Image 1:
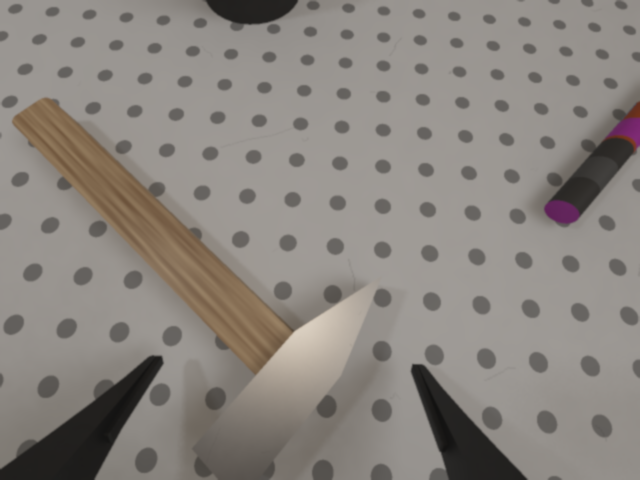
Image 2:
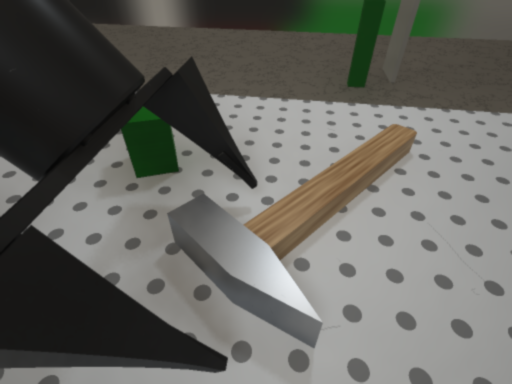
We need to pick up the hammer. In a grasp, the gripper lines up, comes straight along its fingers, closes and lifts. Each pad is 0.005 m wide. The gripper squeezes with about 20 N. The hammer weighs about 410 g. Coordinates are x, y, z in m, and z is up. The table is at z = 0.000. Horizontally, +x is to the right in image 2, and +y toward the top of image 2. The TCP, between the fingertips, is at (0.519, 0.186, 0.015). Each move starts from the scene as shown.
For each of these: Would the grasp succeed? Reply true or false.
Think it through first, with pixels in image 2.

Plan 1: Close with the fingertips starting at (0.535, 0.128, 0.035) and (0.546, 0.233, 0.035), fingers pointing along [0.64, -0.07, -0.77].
Open fingertips: (284, 351) and (290, 168)
Their height above the table: 0.035 m
Way in: clear.
Between the pads: nothing. They close 0.011 m short of it.
Answer: false

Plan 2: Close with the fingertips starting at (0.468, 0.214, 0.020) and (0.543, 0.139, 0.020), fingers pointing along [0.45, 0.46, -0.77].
Open fingertips: (158, 207) and (300, 336)
Their height above the table: 0.020 m
Way in: clear.
The fingers overlap it by 0.005 m from their tips.
They meet a corner or a slope.
That's too steep for friction to hold.
Answer: false
